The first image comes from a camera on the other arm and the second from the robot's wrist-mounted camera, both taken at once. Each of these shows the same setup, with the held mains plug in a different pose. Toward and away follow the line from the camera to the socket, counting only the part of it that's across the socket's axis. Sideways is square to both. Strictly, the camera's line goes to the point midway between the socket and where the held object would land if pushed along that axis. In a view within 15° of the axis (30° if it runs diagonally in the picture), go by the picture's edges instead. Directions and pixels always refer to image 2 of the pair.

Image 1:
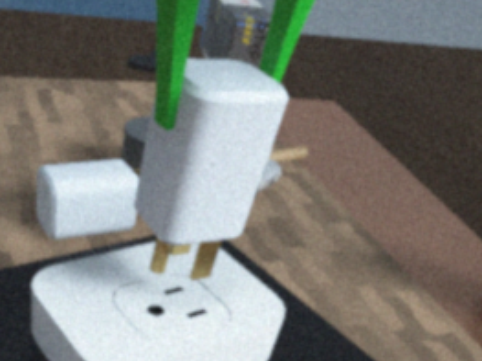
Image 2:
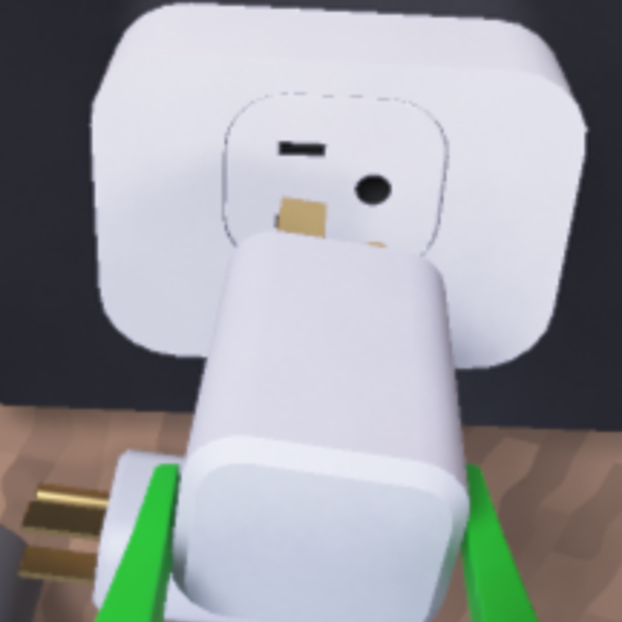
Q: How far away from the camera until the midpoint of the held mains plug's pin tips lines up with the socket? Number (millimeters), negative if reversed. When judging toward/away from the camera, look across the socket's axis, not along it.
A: -2.2

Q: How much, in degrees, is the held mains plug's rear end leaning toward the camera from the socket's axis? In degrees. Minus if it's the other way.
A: 3

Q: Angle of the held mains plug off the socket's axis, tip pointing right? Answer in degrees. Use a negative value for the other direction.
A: 2

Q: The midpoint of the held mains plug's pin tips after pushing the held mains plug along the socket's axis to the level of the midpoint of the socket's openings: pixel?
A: [332, 200]

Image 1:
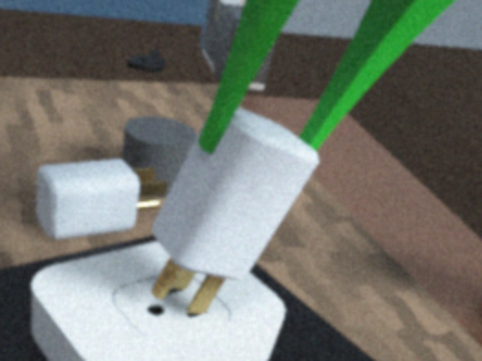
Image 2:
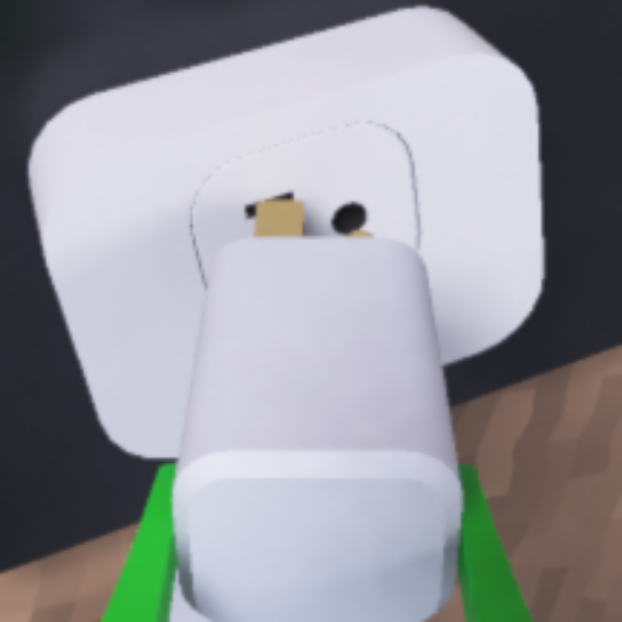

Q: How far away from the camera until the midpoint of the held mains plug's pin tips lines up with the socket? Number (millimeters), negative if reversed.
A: -0.1

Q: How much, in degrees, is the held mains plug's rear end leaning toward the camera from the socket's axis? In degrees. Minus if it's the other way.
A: 10

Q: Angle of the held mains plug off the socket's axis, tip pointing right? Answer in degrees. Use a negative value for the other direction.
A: 17

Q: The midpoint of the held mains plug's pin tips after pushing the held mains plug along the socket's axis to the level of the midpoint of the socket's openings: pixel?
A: [311, 231]

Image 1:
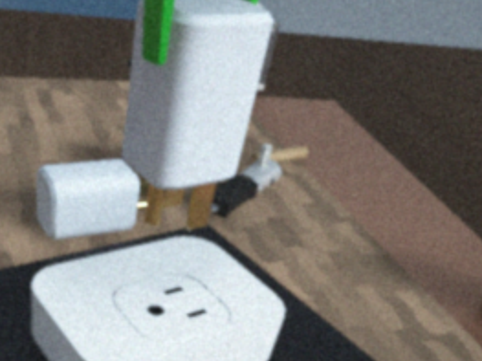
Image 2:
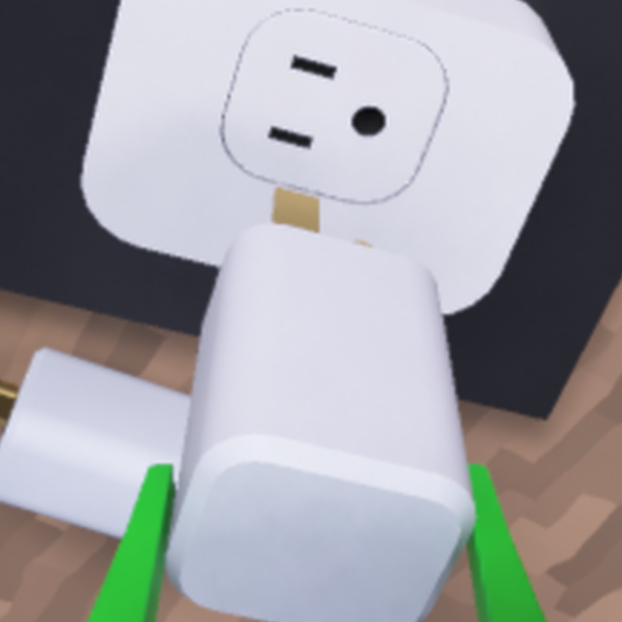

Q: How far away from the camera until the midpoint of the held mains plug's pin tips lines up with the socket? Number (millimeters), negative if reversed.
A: -8.1

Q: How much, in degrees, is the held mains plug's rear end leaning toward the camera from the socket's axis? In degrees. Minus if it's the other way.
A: 0

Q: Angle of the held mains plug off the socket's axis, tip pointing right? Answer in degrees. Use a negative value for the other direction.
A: 0

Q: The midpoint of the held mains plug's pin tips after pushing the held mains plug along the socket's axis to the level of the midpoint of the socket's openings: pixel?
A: [318, 157]

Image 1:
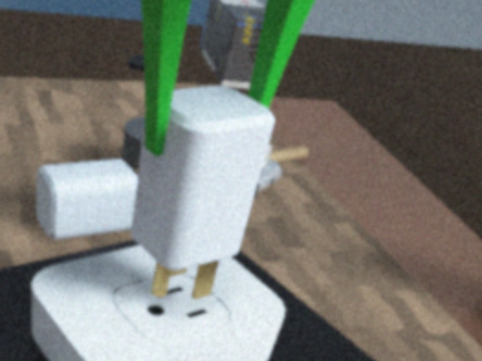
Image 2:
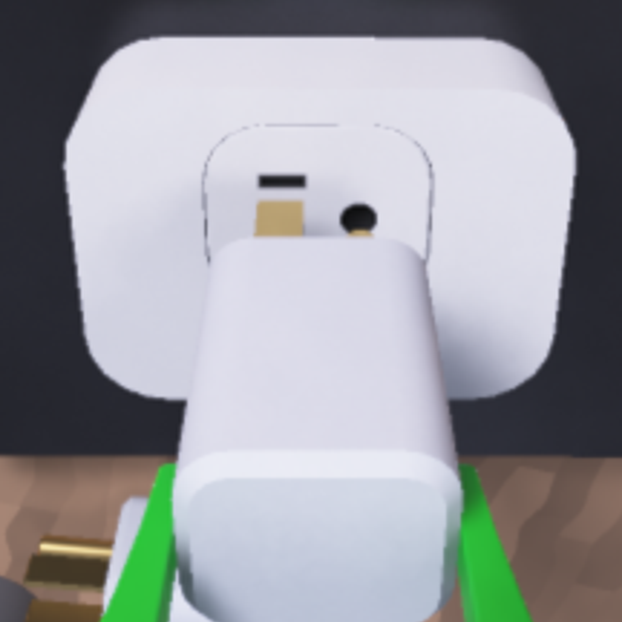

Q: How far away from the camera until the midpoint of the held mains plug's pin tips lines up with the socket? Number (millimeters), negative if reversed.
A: 0.0

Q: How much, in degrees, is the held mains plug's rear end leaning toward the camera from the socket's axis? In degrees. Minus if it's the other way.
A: 0

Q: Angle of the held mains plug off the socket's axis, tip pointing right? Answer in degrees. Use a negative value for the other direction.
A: 0

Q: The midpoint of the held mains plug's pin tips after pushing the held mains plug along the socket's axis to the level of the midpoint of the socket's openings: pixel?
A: [318, 219]

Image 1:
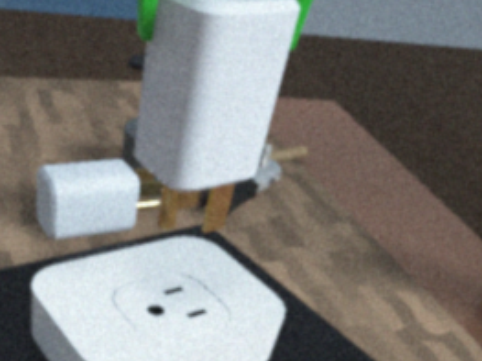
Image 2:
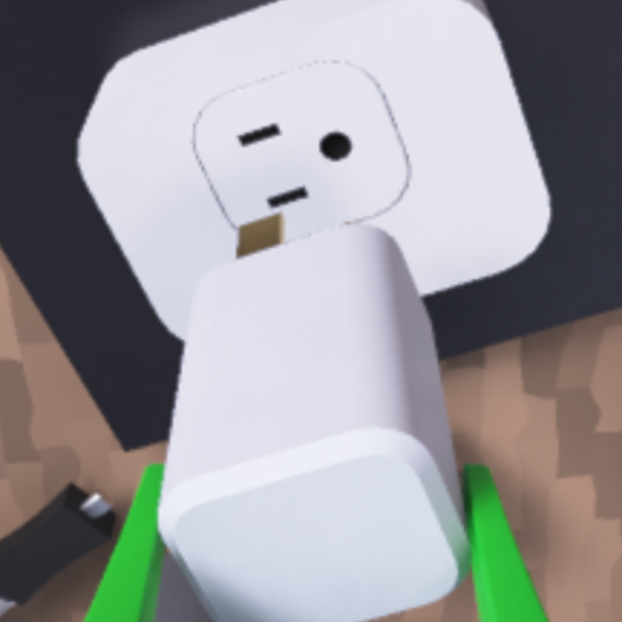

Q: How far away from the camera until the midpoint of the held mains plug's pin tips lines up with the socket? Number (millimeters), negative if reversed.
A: 1.9

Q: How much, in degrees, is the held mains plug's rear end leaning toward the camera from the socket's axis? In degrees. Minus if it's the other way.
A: 1

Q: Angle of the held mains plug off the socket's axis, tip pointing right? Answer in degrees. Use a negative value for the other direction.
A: -1

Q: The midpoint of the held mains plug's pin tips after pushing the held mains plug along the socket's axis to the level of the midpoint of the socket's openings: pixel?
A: [314, 147]
